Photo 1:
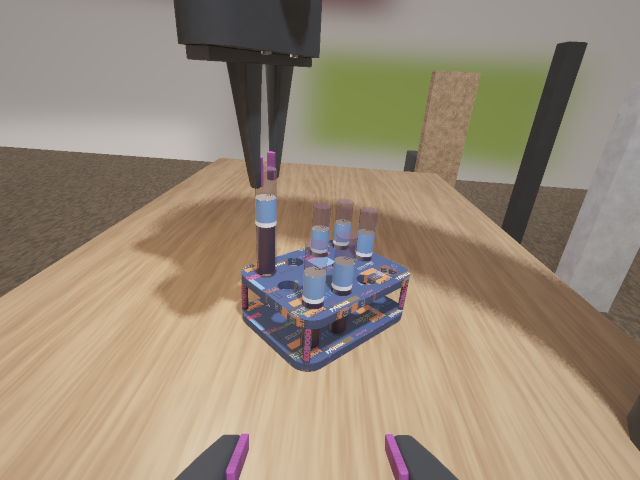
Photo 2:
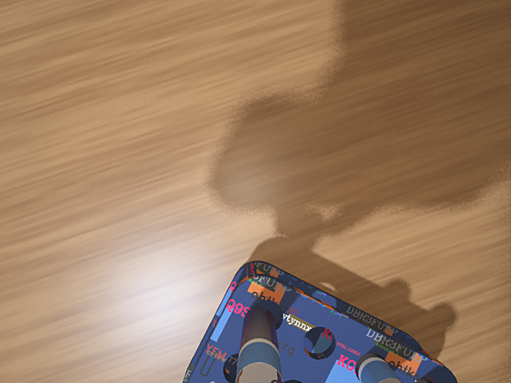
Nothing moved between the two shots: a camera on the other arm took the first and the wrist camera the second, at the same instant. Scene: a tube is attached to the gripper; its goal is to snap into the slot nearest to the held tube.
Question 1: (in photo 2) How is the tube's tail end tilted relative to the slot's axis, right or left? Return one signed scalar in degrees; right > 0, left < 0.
-2
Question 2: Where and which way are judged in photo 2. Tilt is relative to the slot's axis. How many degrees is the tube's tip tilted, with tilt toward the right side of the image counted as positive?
2°
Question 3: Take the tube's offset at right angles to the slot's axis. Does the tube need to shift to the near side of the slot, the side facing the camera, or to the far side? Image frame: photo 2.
near
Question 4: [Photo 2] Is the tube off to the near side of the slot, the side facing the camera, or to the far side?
far
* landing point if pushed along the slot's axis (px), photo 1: (266, 273)
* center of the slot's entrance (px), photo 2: (266, 316)
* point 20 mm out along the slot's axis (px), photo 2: (269, 332)
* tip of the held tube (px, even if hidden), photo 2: (259, 322)
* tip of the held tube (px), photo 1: (266, 271)
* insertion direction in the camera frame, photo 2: [-0.03, 0.01, 1.00]
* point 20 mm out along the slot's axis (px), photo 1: (266, 246)
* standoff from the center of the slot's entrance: 1.8 mm
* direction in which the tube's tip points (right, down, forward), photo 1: [-0.05, 0.89, 0.45]
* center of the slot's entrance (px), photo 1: (266, 270)
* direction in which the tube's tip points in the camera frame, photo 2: [0.01, 0.01, 1.00]
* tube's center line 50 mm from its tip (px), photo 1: (265, 207)
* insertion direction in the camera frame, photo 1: [-0.06, 0.91, 0.42]
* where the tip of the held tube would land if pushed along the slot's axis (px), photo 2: (259, 321)
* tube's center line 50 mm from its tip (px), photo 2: (259, 374)
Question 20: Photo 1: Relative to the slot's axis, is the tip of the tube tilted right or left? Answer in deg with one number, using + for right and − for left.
1
